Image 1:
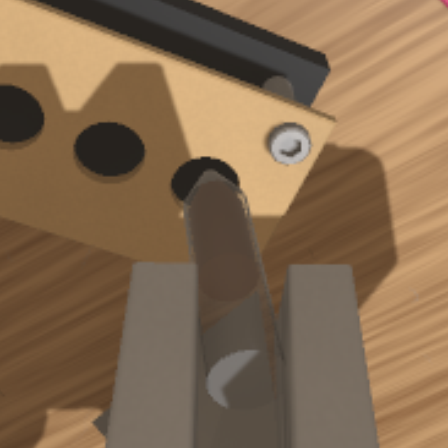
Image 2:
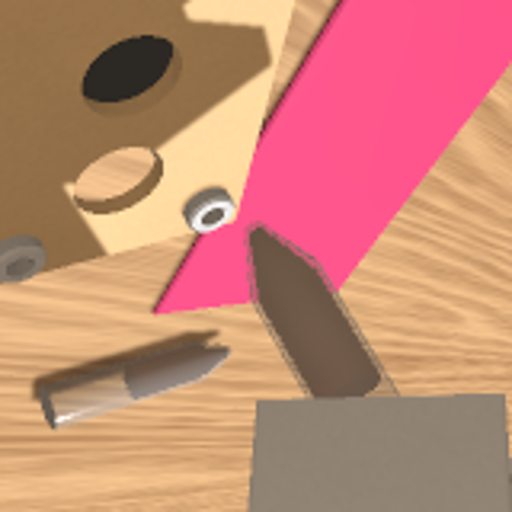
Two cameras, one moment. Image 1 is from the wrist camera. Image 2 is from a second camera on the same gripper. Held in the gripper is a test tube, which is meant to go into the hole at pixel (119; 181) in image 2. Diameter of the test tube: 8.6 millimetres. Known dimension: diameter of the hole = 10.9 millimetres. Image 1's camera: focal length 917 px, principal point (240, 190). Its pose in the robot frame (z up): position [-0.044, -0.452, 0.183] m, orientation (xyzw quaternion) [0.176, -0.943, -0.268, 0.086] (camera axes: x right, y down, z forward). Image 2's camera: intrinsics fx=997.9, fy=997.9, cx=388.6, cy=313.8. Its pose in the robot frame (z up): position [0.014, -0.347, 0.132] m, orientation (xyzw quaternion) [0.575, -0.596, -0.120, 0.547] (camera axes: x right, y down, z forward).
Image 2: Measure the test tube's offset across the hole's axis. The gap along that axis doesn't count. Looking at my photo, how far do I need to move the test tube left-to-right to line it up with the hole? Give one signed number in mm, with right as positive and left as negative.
-10.2 mm

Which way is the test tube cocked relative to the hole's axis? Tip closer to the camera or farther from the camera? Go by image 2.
Closer

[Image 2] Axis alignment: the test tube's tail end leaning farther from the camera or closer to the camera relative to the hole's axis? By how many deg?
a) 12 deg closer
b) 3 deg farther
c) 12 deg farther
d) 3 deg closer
b

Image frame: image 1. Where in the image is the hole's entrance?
(205, 187)

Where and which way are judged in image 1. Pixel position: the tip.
(209, 176)

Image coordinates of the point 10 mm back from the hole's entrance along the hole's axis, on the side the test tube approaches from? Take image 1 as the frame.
(207, 223)

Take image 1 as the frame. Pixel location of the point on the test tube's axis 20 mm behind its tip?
(226, 265)

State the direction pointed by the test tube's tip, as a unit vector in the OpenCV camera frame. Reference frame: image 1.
[-0.13, -0.55, 0.83]

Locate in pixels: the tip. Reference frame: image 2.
(252, 227)

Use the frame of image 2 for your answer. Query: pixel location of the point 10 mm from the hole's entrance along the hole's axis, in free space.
(156, 246)

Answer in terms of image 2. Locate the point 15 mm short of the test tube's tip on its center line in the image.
(317, 336)

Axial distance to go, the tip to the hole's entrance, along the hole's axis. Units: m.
0.0135 m

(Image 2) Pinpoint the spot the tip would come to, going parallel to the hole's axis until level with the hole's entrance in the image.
(199, 141)

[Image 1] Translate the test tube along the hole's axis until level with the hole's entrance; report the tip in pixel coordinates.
(206, 129)

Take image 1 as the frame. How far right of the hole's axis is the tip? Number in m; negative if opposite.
0.0008

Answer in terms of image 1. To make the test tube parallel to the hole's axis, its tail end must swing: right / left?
Left

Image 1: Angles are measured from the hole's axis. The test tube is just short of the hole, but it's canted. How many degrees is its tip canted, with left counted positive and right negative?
+3°
